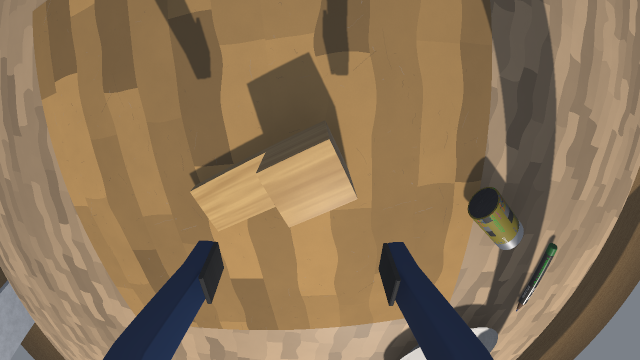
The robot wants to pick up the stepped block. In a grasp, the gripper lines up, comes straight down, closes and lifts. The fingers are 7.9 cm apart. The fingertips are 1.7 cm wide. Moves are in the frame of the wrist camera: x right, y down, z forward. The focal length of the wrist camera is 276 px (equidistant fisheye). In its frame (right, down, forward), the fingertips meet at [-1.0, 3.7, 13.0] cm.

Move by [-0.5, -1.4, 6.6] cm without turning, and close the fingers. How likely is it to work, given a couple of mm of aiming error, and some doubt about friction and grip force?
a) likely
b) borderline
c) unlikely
c

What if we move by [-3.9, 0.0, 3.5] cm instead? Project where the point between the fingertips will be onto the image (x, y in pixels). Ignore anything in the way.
[242, 240]

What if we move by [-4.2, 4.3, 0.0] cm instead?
[225, 328]
